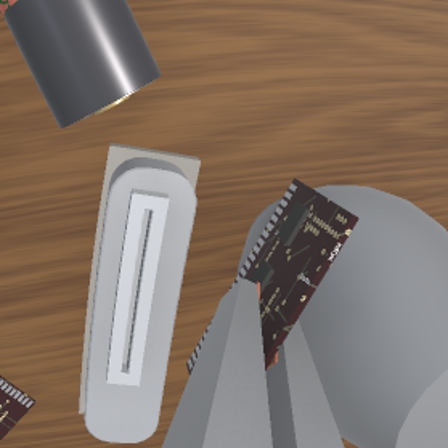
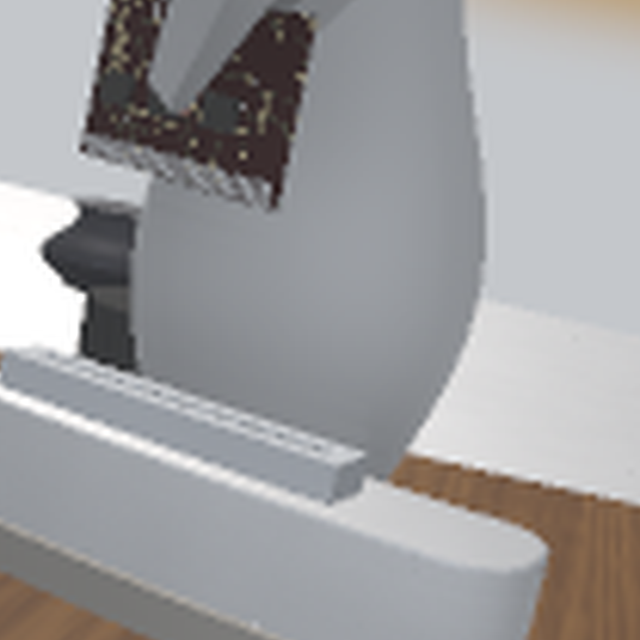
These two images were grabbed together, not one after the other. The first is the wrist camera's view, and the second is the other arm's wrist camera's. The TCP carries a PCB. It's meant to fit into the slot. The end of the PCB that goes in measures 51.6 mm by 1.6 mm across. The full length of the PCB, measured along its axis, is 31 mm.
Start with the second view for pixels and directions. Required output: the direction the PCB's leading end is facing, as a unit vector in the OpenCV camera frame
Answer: [-0.20, 0.98, 0.08]

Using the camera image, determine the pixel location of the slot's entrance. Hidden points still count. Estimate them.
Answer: (177, 400)

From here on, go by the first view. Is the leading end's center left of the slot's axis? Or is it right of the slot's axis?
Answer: Right

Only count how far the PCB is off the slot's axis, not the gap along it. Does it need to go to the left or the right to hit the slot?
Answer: left

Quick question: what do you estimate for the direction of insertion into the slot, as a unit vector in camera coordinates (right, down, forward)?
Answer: [-0.30, -0.35, 0.89]

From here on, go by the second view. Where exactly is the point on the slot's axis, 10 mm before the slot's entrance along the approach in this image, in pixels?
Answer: (189, 337)

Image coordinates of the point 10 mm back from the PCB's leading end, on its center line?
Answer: (182, 121)

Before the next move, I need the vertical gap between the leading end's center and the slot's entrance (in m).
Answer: 0.030 m

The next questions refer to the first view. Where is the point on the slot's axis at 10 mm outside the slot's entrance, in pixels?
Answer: (136, 312)

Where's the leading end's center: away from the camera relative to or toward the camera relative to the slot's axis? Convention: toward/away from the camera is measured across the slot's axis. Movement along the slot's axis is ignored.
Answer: Toward

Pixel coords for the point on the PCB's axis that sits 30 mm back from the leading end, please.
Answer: (279, 338)

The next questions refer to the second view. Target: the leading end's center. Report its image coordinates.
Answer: (171, 179)

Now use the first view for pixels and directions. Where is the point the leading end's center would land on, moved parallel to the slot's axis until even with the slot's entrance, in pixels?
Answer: (216, 236)

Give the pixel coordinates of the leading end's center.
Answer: (240, 276)

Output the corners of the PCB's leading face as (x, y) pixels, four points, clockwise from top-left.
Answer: (292, 180), (298, 183), (192, 364), (187, 362)

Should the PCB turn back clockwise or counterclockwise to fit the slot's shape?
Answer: counterclockwise

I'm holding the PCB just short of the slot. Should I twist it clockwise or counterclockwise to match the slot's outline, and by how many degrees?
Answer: Counterclockwise, 18 degrees.

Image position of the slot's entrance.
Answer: (134, 297)

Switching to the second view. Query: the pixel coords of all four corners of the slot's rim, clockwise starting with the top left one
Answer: (40, 354), (48, 353), (330, 449), (323, 451)

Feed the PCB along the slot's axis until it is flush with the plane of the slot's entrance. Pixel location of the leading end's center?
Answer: (138, 351)

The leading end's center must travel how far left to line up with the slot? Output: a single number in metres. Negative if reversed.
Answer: -0.008
